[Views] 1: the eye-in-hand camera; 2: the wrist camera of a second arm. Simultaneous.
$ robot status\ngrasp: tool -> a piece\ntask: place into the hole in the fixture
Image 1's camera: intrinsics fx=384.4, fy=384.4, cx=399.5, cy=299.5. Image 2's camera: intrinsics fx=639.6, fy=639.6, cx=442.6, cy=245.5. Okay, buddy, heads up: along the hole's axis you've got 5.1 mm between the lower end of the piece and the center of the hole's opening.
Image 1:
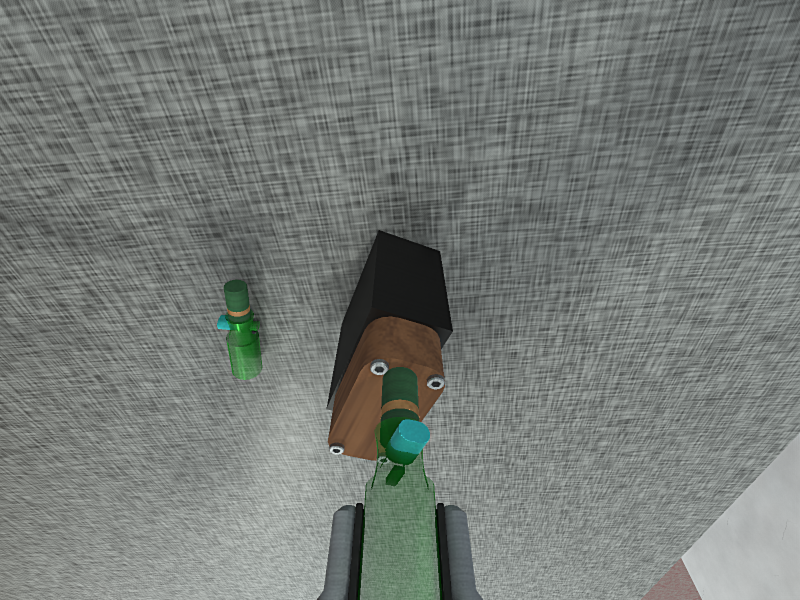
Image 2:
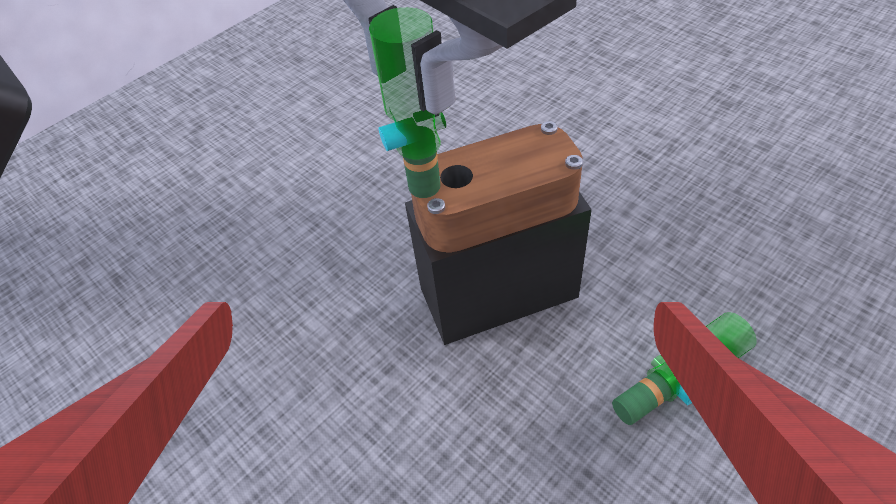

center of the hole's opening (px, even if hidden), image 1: (399, 394)
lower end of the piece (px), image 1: (399, 378)
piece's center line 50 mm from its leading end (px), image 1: (399, 533)
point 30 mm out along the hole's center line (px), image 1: (398, 468)
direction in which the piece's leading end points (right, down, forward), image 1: [0.00, -0.62, 0.79]
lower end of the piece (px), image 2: (424, 186)
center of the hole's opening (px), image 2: (456, 176)
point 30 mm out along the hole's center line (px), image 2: (451, 116)
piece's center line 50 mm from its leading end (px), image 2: (408, 76)
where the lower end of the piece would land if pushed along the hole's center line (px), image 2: (426, 196)
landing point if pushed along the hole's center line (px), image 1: (399, 367)
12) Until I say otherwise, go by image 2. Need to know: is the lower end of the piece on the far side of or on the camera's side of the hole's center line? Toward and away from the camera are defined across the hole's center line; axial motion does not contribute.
camera's side
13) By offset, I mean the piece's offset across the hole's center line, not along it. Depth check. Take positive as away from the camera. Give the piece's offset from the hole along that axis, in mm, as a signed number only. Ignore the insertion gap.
-9
